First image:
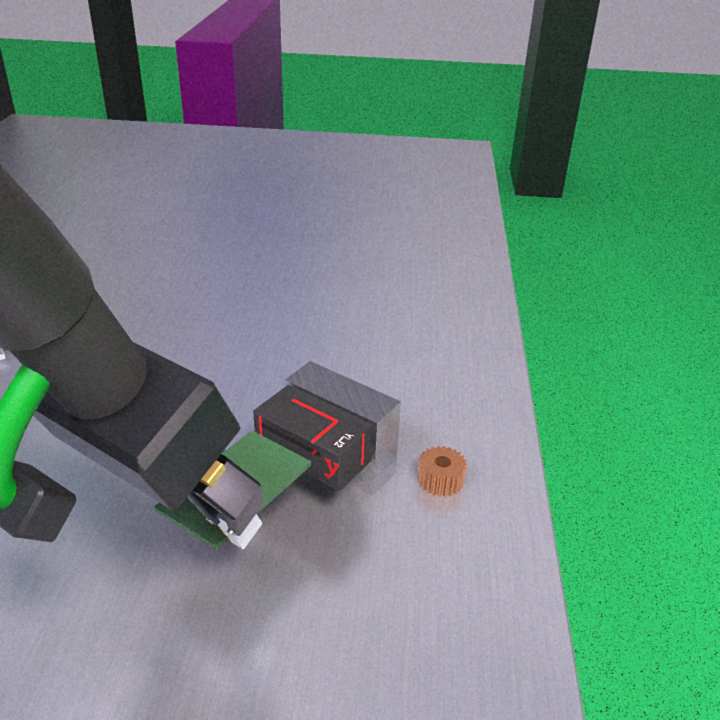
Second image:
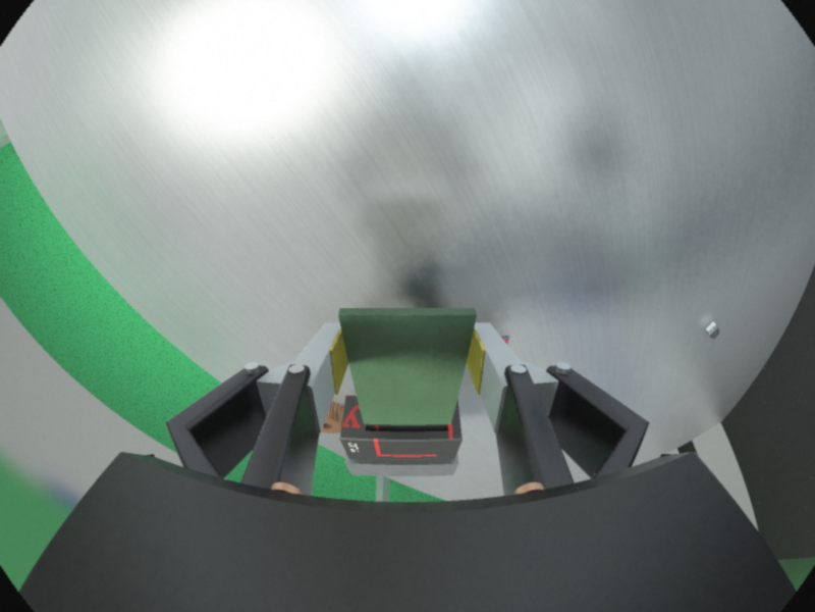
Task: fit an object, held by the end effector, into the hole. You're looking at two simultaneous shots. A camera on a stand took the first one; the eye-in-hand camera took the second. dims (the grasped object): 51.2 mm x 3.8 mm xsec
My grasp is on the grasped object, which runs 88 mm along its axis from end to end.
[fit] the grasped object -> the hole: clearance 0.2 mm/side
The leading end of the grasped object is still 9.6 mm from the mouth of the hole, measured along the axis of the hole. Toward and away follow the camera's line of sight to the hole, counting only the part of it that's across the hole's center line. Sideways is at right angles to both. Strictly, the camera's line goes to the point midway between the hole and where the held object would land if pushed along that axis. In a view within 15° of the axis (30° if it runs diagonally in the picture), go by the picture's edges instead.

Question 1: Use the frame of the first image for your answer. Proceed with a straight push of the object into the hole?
Yes. It's lined up and straight, so guide it straight in.
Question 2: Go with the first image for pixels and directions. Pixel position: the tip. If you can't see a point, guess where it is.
(280, 447)
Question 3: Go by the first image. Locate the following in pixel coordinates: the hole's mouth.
(290, 439)
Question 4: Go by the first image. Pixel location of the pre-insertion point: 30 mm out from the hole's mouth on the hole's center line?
(260, 464)
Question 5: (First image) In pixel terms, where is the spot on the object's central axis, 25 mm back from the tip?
(255, 468)
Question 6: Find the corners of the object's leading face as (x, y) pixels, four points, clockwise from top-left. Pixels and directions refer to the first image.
(251, 430), (311, 461), (311, 465), (252, 434)
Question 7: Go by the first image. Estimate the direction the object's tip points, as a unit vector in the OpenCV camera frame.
[0.58, -0.46, 0.67]
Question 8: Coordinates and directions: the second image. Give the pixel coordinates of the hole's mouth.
(407, 428)
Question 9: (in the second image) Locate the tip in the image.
(407, 422)
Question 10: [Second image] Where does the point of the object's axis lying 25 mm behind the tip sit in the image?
(407, 400)
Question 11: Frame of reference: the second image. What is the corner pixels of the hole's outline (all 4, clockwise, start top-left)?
(365, 425), (448, 425), (449, 431), (365, 431)
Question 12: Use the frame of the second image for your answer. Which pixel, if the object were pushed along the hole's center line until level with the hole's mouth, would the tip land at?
(407, 428)
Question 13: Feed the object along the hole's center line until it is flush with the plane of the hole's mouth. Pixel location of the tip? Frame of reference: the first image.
(290, 439)
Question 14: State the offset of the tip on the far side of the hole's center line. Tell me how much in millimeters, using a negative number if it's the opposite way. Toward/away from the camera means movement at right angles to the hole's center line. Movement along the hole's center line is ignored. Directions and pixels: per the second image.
0.0
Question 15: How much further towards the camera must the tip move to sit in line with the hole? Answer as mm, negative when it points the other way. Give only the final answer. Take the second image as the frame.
0.0
